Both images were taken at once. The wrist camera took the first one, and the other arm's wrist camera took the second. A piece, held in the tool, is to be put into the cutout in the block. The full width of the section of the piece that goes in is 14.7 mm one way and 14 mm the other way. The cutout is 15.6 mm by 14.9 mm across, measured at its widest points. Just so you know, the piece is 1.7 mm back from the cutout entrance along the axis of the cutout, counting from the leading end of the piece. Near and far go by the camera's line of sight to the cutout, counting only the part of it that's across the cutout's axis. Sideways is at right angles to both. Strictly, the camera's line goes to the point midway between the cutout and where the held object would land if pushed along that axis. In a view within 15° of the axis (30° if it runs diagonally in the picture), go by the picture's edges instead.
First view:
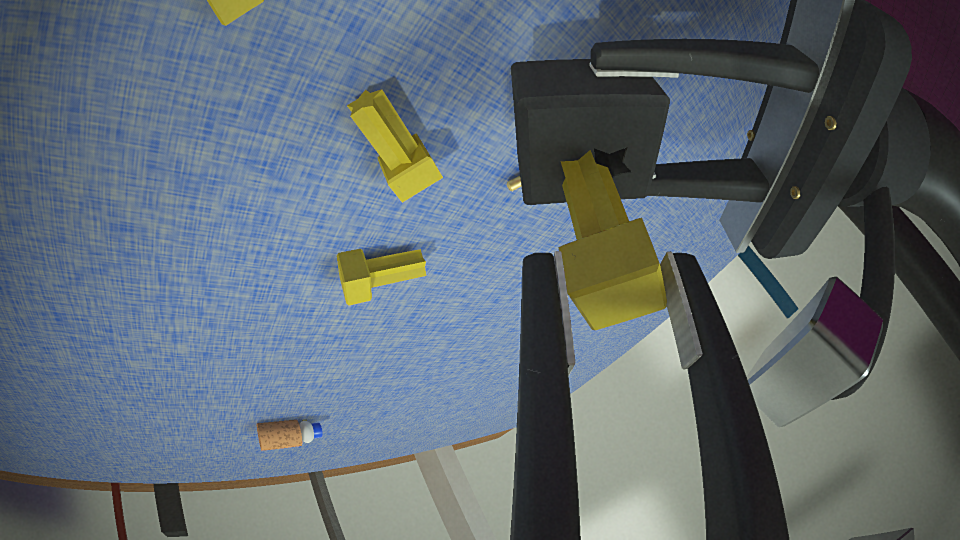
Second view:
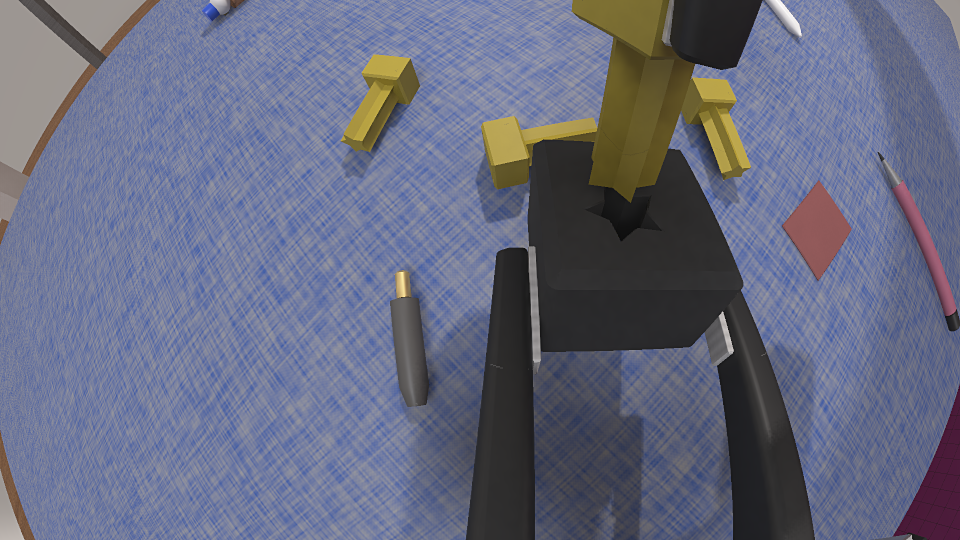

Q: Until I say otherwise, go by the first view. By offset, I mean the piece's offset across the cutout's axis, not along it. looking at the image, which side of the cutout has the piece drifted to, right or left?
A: left
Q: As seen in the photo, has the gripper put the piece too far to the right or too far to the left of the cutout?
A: It has put it too far to the left.
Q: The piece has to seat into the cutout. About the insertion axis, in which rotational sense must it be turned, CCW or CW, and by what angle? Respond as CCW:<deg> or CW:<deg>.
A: CW:23
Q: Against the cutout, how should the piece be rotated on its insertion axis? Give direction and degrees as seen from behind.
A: Clockwise 23°
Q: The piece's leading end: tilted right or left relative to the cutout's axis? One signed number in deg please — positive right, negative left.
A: -1
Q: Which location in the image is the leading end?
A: (582, 170)
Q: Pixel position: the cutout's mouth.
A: (608, 166)
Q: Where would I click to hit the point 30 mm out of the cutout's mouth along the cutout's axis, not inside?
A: (635, 243)
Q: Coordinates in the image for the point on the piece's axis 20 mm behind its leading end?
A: (599, 220)
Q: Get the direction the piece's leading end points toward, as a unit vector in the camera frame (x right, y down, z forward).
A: [-0.04, -0.81, 0.58]
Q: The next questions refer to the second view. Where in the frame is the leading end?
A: (619, 176)
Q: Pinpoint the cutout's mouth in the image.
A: (625, 210)
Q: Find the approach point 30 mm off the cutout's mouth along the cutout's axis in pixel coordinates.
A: (667, 67)
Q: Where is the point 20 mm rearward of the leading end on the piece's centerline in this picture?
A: (642, 91)
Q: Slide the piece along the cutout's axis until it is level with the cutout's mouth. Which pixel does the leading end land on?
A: (617, 182)
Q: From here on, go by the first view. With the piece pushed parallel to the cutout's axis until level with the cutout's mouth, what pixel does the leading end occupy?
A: (581, 167)
